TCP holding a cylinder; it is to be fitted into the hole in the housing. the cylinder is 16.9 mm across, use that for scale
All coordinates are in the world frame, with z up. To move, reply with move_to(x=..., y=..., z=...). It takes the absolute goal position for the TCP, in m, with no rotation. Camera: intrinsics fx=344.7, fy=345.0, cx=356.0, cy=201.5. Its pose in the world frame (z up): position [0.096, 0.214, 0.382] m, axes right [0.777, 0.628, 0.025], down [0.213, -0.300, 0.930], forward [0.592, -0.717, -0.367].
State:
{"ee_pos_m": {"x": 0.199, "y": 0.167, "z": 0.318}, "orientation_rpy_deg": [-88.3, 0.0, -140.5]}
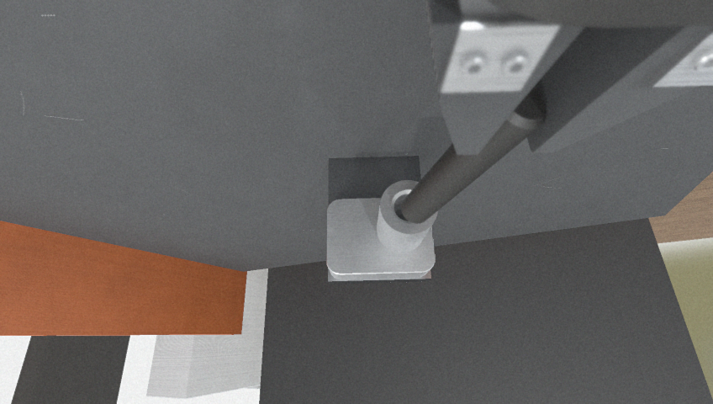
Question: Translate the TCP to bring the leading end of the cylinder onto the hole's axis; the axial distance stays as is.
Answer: move_to(x=0.198, y=0.166, z=0.311)

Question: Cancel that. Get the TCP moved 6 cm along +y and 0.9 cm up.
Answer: move_to(x=0.199, y=0.227, z=0.327)
